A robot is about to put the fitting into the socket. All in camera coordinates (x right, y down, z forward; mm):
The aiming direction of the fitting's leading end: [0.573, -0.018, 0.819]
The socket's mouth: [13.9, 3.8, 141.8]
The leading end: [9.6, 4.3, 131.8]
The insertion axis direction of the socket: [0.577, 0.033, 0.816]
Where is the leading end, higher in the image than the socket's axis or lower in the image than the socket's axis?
lower
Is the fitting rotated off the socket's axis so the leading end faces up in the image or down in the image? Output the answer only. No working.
up
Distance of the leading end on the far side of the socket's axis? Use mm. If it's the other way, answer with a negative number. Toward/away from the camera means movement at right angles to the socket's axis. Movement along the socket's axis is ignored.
-2.3
